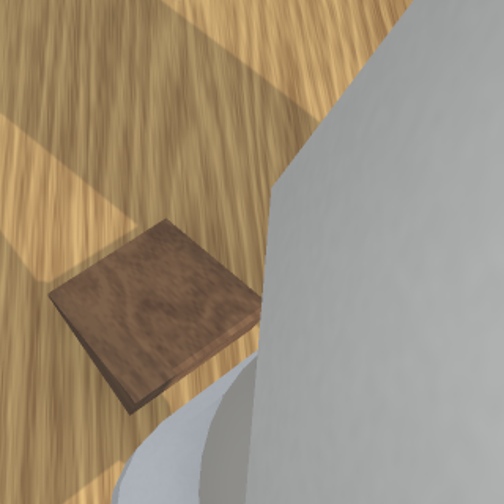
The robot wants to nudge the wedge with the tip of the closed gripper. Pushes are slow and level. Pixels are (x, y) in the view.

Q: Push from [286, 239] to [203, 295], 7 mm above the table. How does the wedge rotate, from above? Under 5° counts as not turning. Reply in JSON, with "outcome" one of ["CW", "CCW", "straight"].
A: {"outcome": "straight"}
